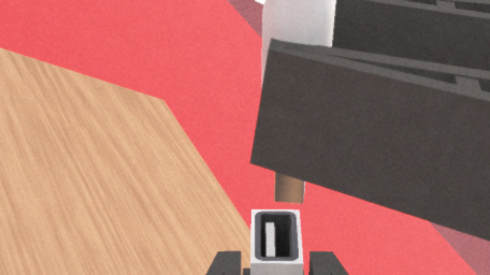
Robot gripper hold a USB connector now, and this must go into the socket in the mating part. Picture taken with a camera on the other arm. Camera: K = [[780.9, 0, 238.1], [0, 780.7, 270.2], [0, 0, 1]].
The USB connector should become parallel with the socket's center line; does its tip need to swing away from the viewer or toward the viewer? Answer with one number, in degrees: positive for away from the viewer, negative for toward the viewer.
-11
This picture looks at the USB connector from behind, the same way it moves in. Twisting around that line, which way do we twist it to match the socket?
Counterclockwise.
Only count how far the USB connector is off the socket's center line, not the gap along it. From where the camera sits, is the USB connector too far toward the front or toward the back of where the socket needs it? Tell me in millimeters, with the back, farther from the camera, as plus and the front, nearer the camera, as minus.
+0.8 mm
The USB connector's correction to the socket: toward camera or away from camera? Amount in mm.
Toward camera, 0.8 mm.
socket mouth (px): [276, 235]
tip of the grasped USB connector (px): [291, 178]
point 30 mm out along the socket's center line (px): [281, 55]
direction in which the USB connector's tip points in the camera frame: [0.01, 0.68, 0.74]
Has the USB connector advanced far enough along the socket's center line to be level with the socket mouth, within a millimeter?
no
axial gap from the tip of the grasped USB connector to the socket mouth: 10.2 mm
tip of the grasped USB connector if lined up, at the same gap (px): [277, 180]
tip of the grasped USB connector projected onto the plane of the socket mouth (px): [289, 232]
